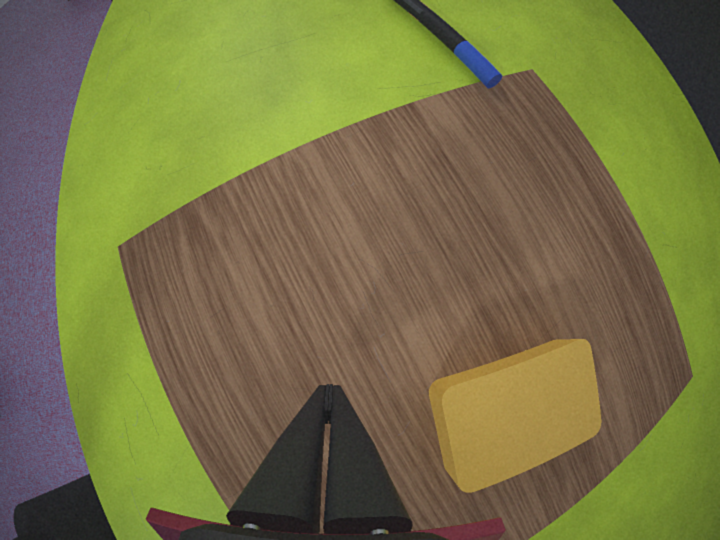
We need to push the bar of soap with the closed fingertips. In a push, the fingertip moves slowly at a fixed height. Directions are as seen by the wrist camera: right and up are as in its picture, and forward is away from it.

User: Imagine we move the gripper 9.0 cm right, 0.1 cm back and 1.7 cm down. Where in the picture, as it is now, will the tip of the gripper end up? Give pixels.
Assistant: [504, 413]

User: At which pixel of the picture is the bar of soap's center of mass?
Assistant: [520, 411]

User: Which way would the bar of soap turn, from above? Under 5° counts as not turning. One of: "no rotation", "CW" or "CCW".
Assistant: no rotation

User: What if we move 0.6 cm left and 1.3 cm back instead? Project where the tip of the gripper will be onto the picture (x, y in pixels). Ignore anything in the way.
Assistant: [315, 400]

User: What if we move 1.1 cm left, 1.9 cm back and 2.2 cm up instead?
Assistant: [297, 358]

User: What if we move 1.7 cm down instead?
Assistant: [330, 421]

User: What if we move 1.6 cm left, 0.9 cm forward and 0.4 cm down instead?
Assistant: [301, 391]

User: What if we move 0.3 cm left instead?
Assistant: [324, 391]
